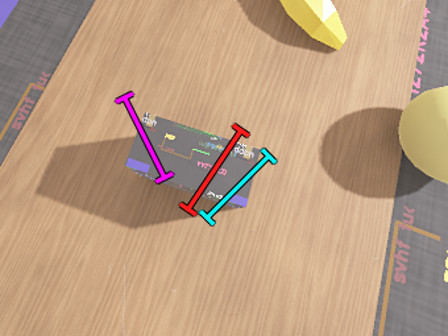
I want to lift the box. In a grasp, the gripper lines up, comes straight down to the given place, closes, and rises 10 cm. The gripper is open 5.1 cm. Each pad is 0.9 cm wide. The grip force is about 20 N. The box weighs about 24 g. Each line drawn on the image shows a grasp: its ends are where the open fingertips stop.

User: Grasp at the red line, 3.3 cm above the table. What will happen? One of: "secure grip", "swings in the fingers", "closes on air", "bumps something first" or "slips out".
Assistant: secure grip
